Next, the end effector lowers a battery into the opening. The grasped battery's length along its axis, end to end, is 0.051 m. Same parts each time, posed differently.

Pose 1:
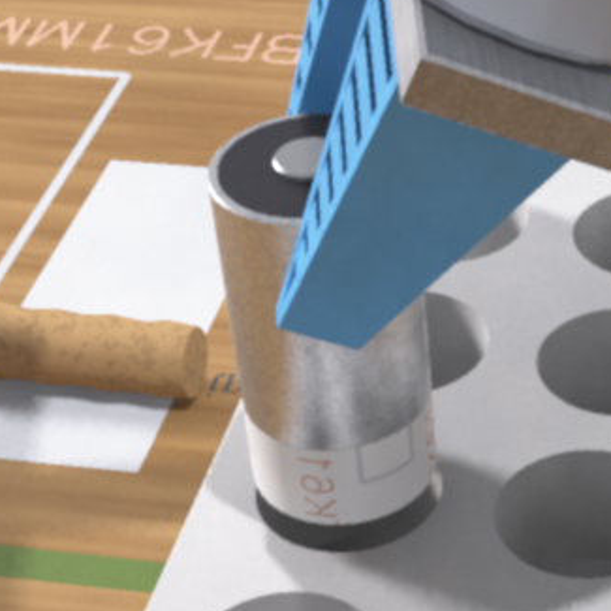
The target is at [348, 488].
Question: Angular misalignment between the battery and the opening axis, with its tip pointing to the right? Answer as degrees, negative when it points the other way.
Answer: 0
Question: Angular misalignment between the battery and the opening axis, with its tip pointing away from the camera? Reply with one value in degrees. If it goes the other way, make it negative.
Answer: 0
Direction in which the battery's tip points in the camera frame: [0.03, 0.76, 0.65]

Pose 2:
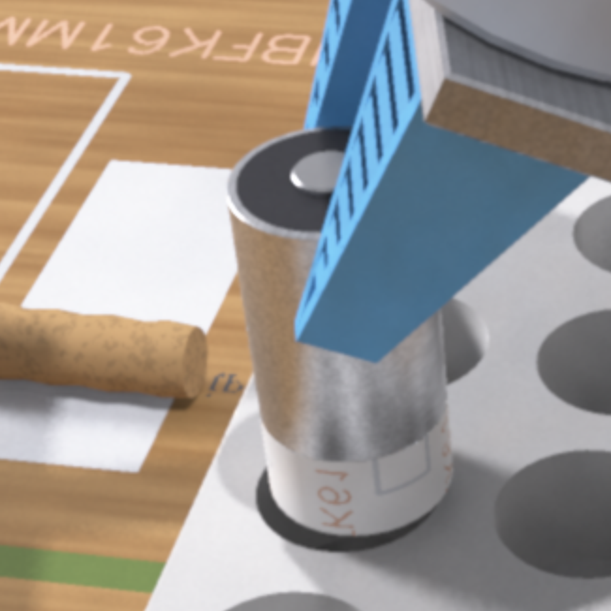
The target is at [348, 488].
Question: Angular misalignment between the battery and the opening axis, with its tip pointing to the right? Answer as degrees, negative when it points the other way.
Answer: 0
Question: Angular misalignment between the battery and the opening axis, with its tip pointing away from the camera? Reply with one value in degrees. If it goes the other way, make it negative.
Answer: 0
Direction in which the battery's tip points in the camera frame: [0.03, 0.76, 0.65]

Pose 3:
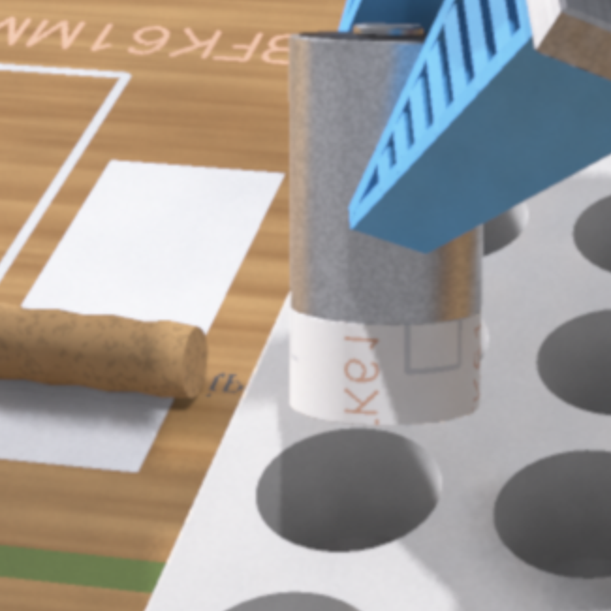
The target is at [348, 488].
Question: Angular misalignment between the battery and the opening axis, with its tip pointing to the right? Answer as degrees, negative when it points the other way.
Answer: -6
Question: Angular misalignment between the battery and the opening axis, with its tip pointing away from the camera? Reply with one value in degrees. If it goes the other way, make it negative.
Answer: -26
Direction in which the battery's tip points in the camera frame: [-0.03, 0.97, 0.25]

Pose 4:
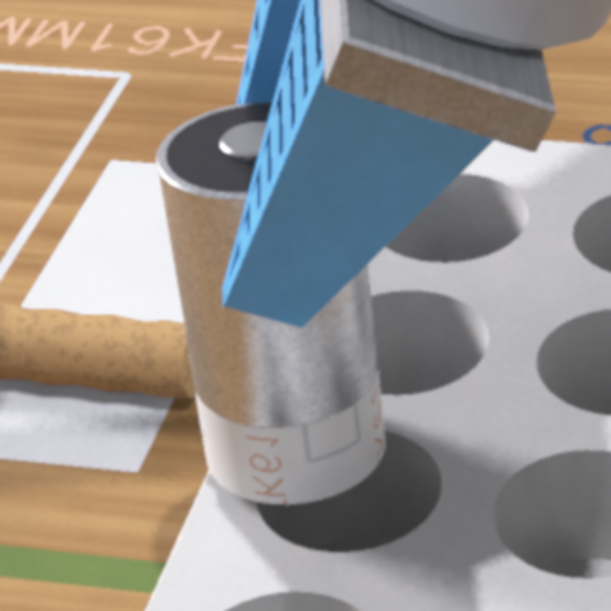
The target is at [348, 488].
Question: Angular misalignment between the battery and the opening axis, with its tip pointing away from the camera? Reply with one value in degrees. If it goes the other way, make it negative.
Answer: -3
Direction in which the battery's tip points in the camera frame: [0.03, 0.79, 0.61]

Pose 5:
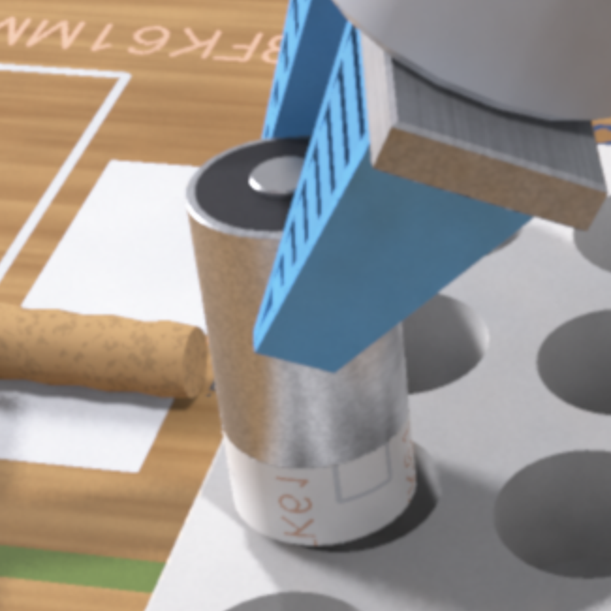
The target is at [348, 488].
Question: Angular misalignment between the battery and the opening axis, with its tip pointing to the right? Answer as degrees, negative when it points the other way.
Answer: 0
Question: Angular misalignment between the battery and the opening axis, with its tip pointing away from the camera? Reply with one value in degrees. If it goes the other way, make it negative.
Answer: -3
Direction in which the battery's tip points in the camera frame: [0.04, 0.79, 0.61]

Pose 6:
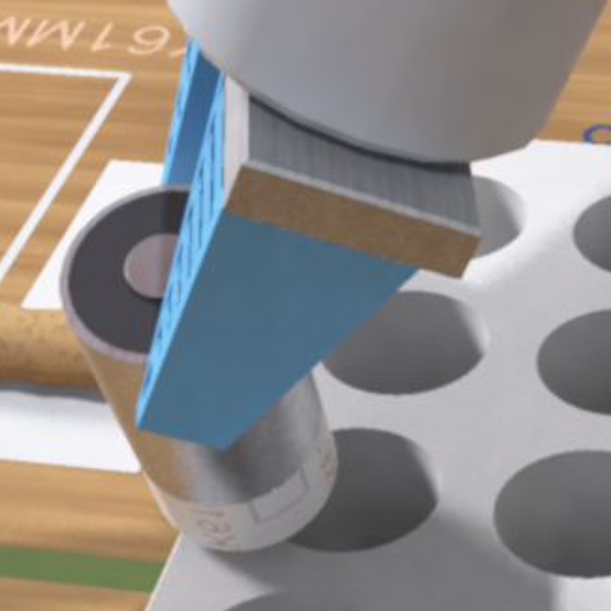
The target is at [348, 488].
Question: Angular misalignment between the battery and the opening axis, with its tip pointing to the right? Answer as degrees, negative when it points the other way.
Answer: 6
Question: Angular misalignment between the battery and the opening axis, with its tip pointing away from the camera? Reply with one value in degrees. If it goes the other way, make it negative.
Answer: 19
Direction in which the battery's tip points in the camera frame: [0.07, 0.48, 0.87]

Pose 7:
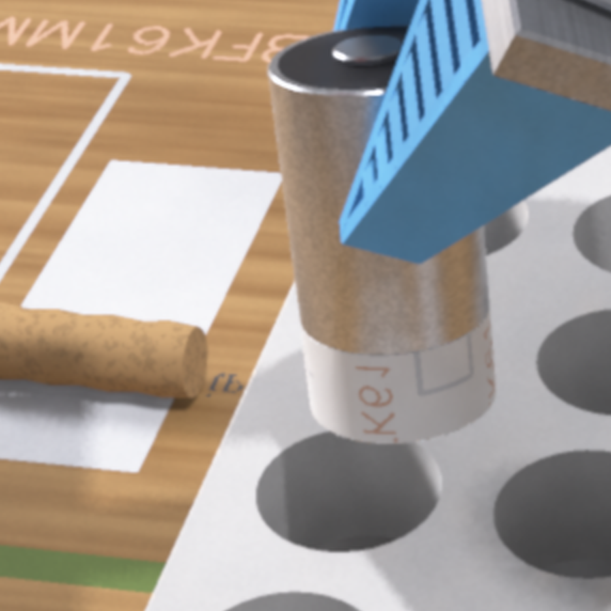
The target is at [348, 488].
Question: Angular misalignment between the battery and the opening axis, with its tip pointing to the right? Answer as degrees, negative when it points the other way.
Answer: 0
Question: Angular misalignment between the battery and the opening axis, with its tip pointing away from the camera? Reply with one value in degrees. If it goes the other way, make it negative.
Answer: -11
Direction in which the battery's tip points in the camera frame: [0.06, 0.86, 0.51]

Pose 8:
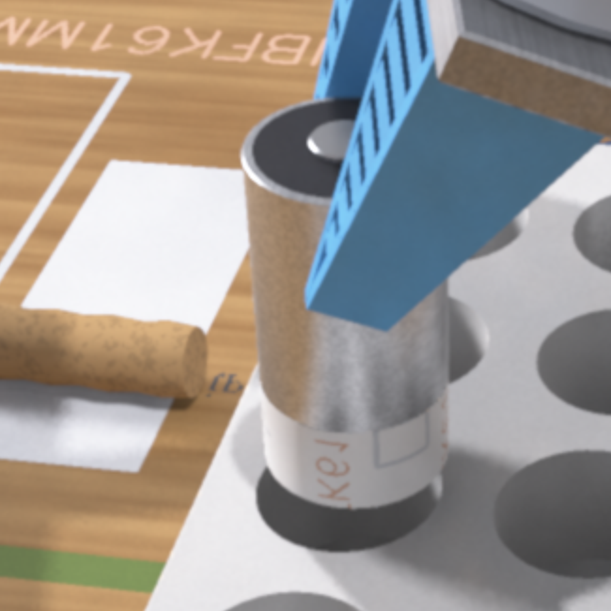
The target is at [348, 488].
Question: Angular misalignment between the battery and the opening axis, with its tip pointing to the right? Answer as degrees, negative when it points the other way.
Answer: -3
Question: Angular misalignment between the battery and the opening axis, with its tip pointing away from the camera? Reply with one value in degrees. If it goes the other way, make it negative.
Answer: 0
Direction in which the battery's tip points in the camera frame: [-0.03, 0.76, 0.65]
